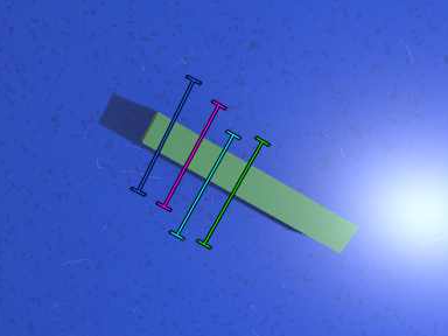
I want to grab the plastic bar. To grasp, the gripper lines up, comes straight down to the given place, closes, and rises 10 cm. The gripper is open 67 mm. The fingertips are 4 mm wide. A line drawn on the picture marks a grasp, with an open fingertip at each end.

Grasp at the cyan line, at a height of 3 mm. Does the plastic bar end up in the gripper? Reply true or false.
true
